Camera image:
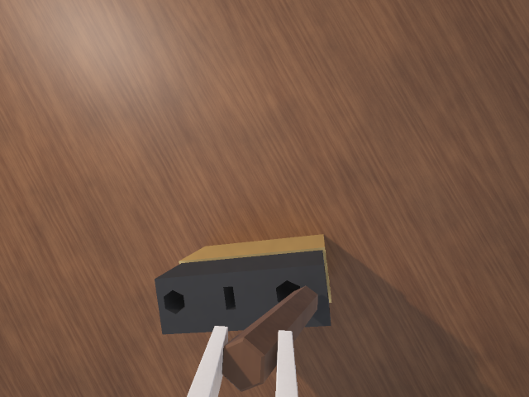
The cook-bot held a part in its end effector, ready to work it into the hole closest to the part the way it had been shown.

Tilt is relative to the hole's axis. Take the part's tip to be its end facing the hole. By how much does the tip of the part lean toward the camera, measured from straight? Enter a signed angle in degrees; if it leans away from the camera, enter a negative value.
-6°
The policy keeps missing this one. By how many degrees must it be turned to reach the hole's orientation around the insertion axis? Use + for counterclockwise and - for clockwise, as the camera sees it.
9°
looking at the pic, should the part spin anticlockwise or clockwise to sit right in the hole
anticlockwise
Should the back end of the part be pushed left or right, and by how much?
Right, 11°
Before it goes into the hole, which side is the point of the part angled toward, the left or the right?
It's angled toward the right.
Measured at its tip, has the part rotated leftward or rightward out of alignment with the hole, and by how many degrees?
Rightward, 11°
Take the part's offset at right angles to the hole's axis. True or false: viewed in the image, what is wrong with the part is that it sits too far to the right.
True
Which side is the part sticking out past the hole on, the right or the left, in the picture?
right
